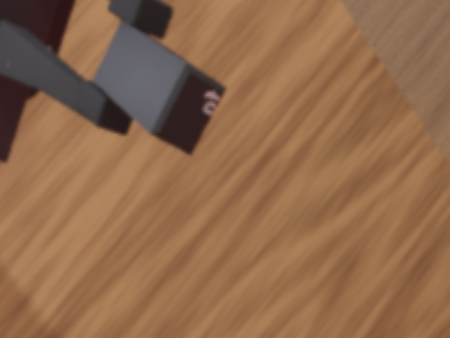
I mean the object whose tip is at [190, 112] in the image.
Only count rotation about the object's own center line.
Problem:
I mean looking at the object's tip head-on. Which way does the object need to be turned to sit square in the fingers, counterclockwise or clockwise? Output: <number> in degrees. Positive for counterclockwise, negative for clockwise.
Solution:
7
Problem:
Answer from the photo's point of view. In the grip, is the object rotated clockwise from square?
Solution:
Yes
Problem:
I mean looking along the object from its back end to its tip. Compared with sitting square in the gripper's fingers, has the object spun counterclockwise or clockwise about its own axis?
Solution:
Counterclockwise
